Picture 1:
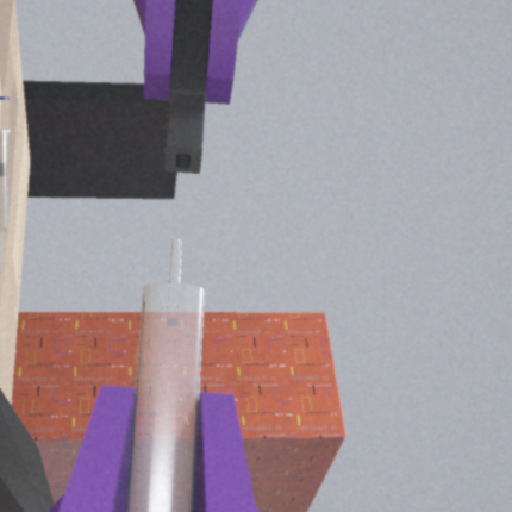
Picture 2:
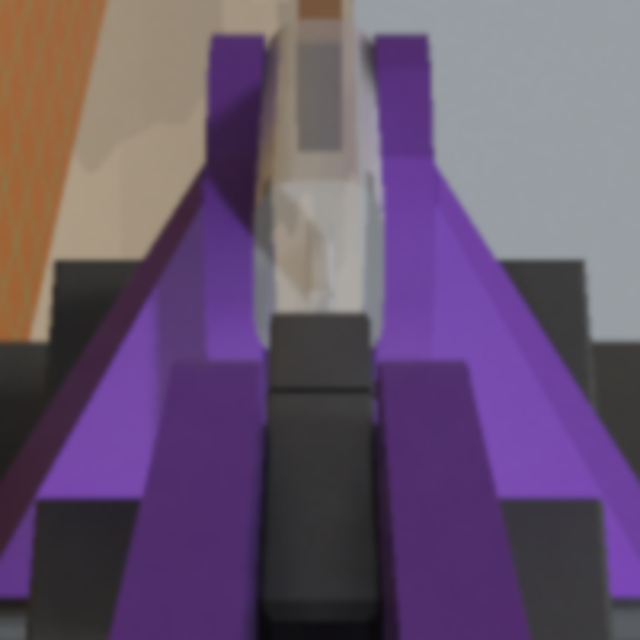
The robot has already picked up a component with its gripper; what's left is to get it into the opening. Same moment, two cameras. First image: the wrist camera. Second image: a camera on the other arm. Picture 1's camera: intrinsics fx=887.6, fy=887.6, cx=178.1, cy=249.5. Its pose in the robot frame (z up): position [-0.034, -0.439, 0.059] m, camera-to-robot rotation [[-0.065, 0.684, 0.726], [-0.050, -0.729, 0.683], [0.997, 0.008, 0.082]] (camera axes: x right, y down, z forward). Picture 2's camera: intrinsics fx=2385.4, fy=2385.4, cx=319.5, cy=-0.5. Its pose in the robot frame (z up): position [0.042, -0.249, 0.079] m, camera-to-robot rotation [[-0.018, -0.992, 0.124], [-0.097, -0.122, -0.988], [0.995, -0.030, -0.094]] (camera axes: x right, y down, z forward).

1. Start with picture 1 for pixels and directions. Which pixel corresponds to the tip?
[177, 244]

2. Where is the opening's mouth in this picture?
[183, 161]

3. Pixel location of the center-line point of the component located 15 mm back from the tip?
[168, 373]

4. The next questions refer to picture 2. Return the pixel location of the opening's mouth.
[320, 385]

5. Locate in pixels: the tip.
[318, 324]

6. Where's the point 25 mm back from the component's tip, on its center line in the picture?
[319, 142]

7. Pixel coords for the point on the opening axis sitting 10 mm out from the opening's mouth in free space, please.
[320, 291]

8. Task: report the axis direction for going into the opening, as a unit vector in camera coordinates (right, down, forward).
[0.00, 0.31, -0.95]

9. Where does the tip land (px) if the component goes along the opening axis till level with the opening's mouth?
[318, 436]

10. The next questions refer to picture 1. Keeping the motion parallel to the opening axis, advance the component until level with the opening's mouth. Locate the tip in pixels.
[183, 152]

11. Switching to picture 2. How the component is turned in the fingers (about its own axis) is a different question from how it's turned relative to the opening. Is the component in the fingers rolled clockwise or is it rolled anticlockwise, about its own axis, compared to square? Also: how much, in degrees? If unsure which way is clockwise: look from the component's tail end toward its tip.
0°

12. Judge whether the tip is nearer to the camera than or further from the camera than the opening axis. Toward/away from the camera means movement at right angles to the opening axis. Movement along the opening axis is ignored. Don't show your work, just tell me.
Further

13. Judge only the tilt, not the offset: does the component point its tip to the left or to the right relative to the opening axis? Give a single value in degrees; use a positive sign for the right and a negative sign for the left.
0

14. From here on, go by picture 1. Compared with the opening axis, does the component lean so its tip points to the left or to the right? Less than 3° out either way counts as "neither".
neither

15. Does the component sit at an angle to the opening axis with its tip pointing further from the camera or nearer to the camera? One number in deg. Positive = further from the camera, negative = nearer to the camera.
0
